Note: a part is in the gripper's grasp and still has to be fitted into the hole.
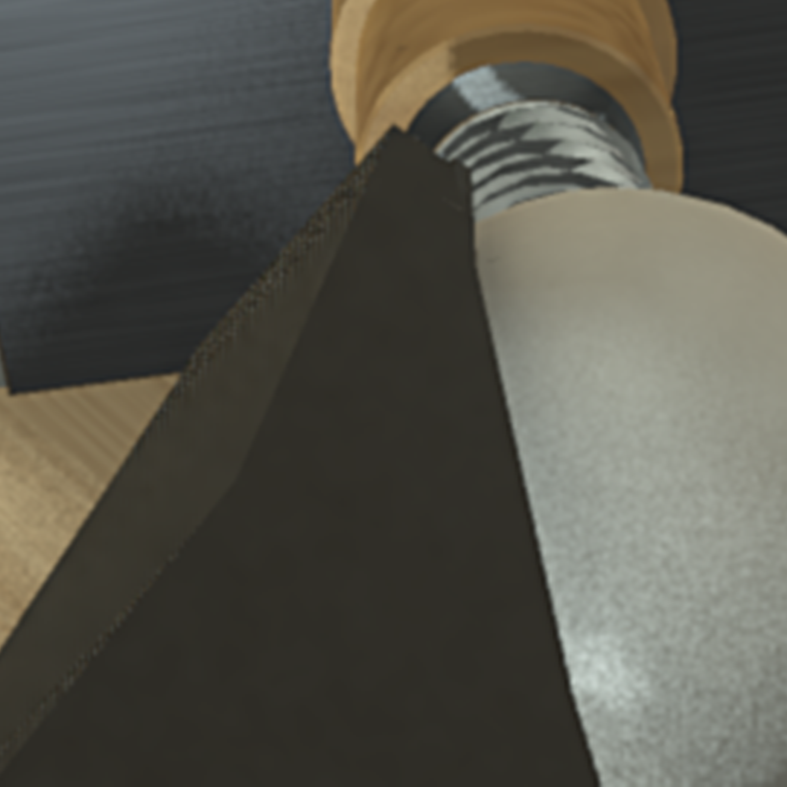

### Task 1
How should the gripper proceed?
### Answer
Tilt the part's back end 4° left and 4° farther from the camera, pivoting on its leading end. Then slide it straight in.
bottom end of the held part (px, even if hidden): (529, 204)
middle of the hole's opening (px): (519, 176)
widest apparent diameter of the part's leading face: 218 px
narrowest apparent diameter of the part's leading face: 198 px
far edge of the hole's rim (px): (535, 285)
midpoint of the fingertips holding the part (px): (612, 436)
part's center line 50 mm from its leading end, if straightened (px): (605, 728)
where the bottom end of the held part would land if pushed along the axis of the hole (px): (525, 177)
